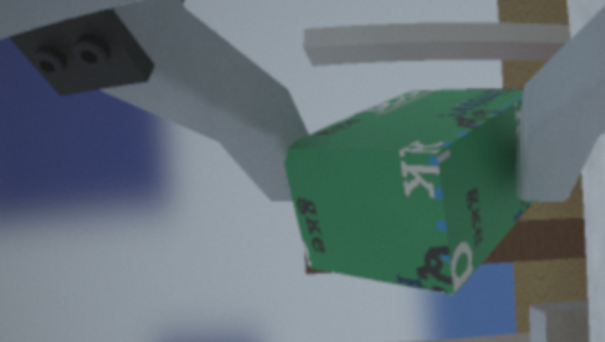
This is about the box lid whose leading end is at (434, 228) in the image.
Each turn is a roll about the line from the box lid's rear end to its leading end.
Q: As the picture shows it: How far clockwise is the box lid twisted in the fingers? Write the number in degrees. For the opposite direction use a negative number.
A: 24
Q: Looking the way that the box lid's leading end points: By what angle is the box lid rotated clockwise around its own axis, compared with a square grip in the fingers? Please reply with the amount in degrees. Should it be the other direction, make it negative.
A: 24
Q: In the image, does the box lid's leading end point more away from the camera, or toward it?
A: Away
